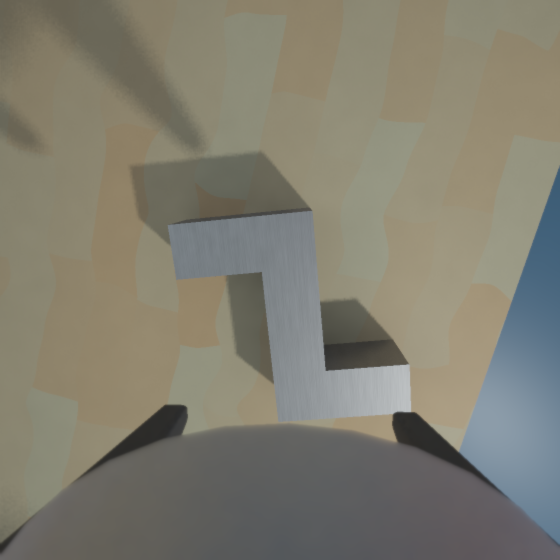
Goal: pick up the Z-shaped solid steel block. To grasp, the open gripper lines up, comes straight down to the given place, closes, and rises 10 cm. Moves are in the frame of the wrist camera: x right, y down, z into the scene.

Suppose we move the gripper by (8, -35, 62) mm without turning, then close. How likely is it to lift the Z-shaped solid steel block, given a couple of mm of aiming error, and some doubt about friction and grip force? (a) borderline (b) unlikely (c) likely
a

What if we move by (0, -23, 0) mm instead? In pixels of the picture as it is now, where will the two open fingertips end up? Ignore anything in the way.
(187, 335) and (392, 340)

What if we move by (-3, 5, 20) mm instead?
(191, 408) and (365, 413)

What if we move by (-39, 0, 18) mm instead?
(82, 395) and (258, 401)
